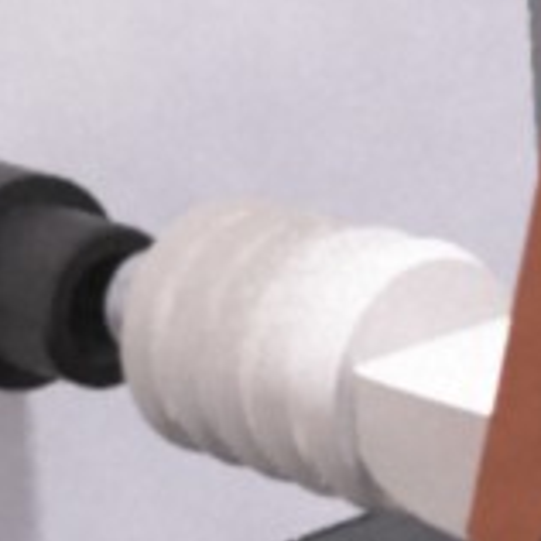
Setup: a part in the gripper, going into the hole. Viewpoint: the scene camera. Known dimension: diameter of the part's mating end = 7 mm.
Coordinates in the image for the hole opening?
[113, 308]

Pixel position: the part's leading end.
[147, 301]

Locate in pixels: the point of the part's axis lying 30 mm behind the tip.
[450, 389]

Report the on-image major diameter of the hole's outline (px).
112 px

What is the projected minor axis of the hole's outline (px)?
86 px

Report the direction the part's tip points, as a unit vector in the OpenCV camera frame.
[-0.65, -0.08, 0.76]

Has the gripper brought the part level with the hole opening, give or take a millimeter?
no

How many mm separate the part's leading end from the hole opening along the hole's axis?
3.9 mm

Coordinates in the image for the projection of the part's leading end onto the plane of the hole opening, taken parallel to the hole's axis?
[111, 290]

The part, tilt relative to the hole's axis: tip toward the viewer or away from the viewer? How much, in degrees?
0°

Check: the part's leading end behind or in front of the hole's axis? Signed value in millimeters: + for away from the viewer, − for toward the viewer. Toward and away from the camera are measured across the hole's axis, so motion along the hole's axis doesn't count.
-0.6

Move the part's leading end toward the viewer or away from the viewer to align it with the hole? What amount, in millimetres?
away, 0.6 mm
